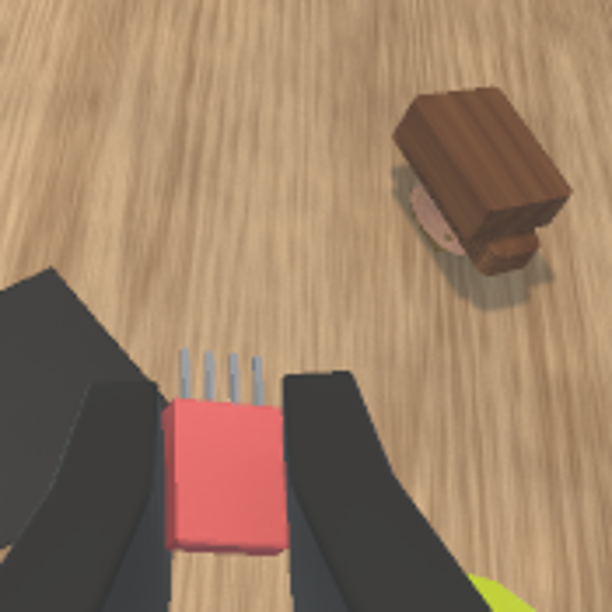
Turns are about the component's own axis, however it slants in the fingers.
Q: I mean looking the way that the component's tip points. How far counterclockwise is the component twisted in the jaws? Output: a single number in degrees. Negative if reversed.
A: -22
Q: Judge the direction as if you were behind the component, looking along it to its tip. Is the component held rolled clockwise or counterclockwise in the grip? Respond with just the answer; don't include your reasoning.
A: clockwise
